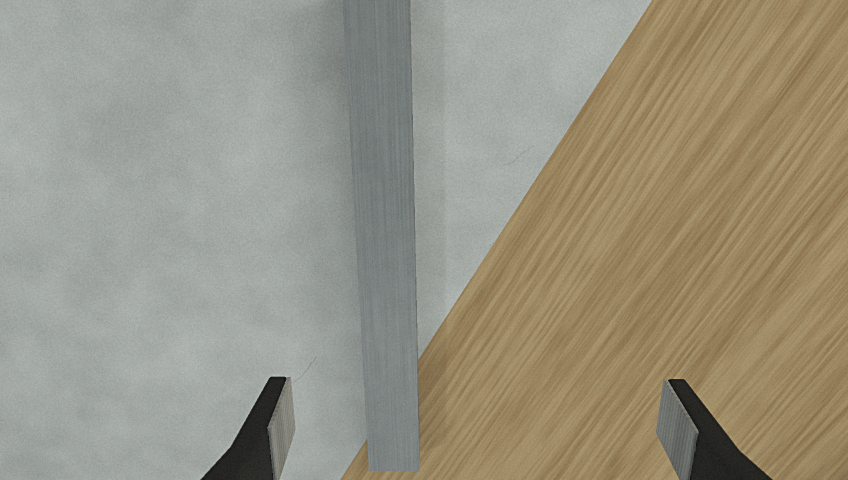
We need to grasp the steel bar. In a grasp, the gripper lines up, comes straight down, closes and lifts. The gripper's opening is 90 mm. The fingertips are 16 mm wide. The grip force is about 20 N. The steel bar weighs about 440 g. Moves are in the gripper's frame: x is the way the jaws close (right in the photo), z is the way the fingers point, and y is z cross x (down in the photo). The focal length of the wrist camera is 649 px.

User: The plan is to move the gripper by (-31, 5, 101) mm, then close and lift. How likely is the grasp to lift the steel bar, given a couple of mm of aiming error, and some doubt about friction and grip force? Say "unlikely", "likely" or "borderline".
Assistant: borderline
